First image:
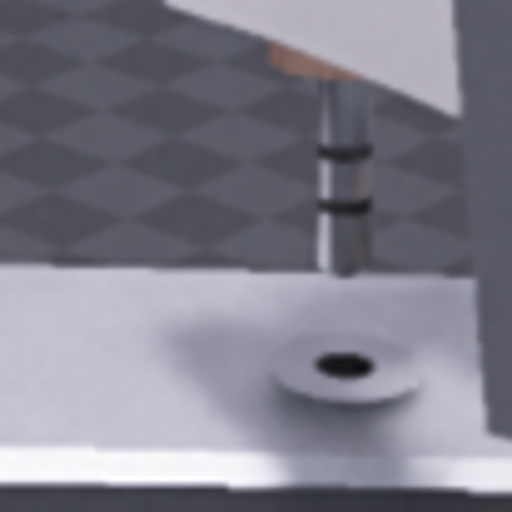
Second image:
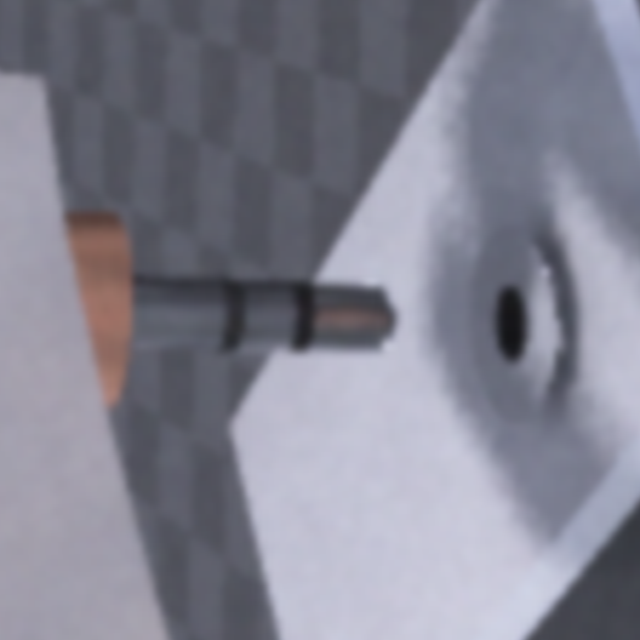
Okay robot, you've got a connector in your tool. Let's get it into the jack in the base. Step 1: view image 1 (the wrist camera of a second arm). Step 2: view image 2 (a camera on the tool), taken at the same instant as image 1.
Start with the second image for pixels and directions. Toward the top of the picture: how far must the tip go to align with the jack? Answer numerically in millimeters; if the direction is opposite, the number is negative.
-0.4

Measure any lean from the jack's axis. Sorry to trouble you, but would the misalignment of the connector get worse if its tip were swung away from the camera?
No

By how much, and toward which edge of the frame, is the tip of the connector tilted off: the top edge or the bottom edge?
4.3° toward the bottom edge

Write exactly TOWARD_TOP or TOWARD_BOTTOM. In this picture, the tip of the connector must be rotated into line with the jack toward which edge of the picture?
TOWARD_TOP
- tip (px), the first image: (345, 271)
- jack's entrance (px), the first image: (345, 366)
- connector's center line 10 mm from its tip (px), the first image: (344, 120)
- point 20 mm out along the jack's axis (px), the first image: (364, 75)
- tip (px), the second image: (388, 320)
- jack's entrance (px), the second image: (512, 324)
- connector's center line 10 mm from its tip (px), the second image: (190, 313)
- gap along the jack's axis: 6.3 mm
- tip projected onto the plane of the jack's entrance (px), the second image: (506, 315)
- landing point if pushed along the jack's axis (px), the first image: (339, 361)
